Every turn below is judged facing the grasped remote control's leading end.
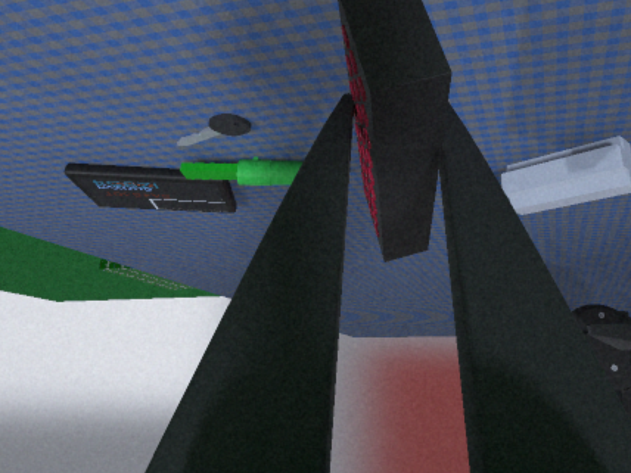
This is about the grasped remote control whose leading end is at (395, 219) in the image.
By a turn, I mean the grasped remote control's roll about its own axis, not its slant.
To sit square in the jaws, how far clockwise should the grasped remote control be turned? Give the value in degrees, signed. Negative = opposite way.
-16
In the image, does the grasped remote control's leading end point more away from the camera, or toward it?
away
